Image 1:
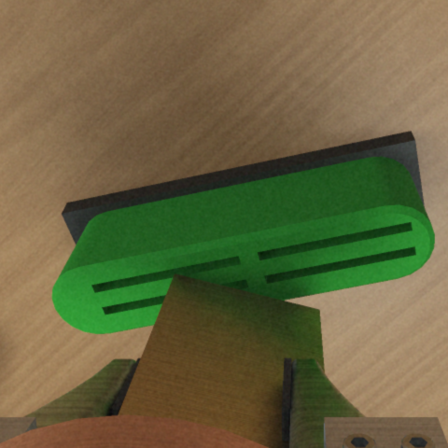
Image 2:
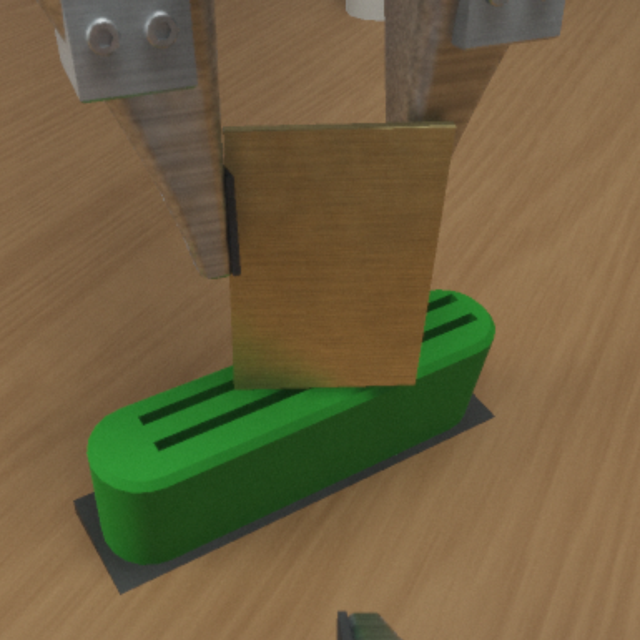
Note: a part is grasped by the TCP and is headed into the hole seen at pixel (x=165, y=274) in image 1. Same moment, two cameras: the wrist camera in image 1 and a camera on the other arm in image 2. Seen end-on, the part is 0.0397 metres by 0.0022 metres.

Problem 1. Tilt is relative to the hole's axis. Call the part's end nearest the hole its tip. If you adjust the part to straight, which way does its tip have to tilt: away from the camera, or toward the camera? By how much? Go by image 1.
Toward the camera, 8 degrees

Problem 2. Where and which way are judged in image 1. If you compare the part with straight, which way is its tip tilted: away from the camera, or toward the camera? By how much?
Away from the camera, 8 degrees

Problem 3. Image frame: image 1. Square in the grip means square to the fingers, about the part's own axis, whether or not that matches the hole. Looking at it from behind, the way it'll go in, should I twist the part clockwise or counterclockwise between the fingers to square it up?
counterclockwise

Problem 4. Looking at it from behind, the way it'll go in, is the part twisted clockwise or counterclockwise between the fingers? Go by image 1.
clockwise

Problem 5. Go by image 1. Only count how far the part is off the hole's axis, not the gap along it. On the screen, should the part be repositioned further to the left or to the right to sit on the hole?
It should be repositioned further to the left.

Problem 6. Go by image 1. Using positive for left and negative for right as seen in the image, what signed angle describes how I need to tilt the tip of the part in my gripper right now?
3°

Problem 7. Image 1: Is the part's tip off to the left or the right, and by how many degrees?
The right, 3°

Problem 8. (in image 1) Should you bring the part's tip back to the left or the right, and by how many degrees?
The left, 3°

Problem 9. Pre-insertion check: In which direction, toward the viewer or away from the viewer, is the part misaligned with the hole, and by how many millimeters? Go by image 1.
Away from the viewer, 1.3 mm

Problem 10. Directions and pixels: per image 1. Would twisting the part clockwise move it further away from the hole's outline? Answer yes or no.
Yes

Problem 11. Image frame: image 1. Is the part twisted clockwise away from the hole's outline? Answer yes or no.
Yes

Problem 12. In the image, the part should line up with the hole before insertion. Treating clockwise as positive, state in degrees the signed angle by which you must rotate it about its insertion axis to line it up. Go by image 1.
-28°
